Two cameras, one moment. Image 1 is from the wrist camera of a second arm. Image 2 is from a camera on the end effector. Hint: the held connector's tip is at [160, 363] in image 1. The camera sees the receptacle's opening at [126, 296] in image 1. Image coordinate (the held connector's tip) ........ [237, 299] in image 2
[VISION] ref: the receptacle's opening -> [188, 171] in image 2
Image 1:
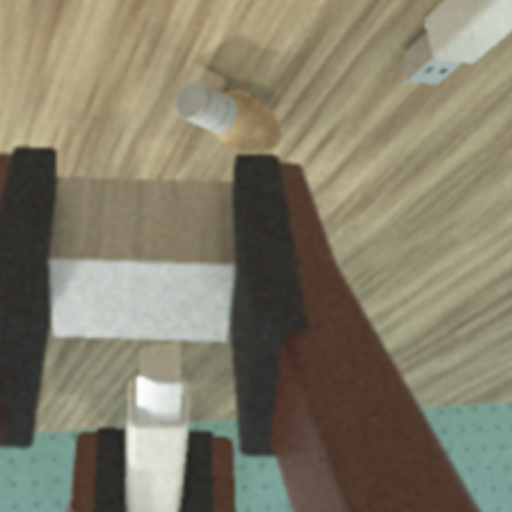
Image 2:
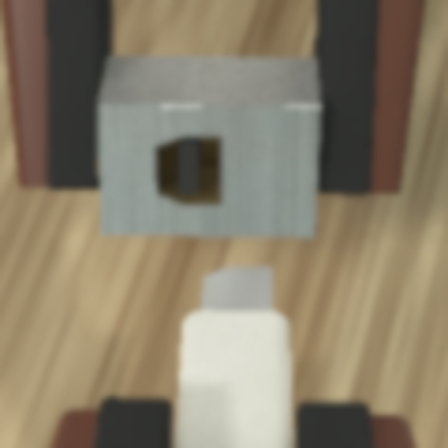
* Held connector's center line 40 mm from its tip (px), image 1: [153, 477]
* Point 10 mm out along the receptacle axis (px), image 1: [125, 336]
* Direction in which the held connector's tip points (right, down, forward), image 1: [0.02, -0.67, -0.74]
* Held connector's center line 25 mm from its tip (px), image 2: [234, 423]
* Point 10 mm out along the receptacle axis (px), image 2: [186, 205]
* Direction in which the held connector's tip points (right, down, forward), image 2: [0.04, -0.59, 0.81]
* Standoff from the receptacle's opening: 23.4 mm
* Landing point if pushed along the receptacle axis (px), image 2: [238, 211]
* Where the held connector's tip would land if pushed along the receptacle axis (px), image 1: [165, 272]

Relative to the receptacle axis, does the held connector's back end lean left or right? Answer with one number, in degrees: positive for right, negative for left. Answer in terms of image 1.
0.0

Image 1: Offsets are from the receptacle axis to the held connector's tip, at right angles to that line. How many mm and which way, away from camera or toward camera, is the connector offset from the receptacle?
5.1 mm away from the camera.

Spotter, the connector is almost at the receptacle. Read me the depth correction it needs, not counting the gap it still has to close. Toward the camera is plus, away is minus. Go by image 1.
+5.1 mm

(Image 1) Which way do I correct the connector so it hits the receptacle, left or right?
left

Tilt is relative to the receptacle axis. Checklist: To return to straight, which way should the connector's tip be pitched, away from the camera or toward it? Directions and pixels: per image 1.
The tip should be pitched 2.8° away from the camera.

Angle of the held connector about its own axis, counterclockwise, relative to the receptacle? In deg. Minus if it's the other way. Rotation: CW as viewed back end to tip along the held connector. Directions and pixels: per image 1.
0.0
